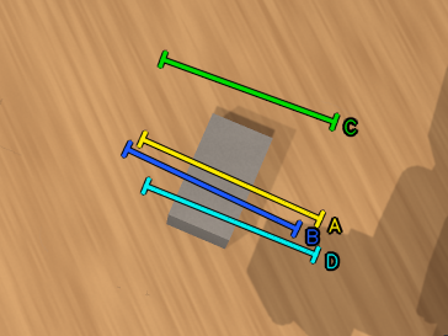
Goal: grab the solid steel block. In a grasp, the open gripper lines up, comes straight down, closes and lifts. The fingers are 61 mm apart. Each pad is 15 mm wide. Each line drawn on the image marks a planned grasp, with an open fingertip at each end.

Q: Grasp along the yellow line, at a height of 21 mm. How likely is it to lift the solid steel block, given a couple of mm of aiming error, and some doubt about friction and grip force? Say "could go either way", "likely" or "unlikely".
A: unlikely
